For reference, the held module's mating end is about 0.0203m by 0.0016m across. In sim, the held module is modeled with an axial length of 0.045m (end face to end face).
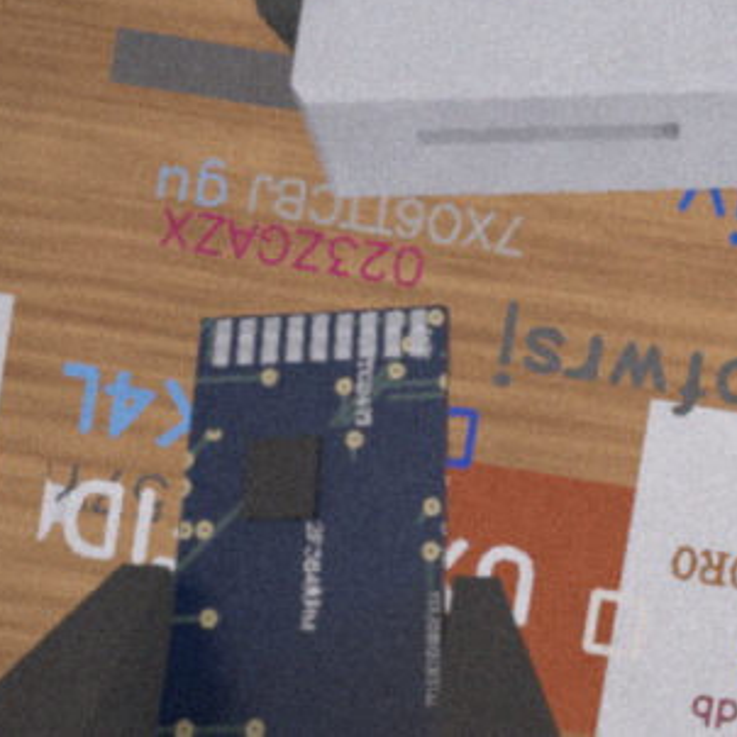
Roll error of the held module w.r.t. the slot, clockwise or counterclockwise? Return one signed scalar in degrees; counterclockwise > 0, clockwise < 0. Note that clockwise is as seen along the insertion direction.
3
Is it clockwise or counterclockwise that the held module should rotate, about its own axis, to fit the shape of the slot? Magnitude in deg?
3 deg clockwise
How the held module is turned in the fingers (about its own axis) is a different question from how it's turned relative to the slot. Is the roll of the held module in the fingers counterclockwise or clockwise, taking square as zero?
counterclockwise
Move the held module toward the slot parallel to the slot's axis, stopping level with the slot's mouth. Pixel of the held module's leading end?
(338,200)
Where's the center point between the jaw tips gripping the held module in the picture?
(313,649)
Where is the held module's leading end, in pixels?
(325,313)
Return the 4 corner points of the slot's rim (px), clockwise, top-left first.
(415,130), (680,123), (679,138), (419,145)
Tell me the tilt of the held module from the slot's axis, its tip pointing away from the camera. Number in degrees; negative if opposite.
-9
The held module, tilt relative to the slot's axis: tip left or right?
left
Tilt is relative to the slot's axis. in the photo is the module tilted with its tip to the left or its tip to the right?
left
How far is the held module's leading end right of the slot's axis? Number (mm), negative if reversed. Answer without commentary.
-16.8
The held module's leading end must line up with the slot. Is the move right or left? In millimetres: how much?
16.8 mm right
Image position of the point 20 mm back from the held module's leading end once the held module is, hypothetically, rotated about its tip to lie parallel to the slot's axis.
(295,572)
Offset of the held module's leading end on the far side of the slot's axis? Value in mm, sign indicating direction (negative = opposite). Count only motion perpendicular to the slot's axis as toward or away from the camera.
12.4
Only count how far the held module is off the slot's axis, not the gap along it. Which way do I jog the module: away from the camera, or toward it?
toward
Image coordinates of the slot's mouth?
(547,134)
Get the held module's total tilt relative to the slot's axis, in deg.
9
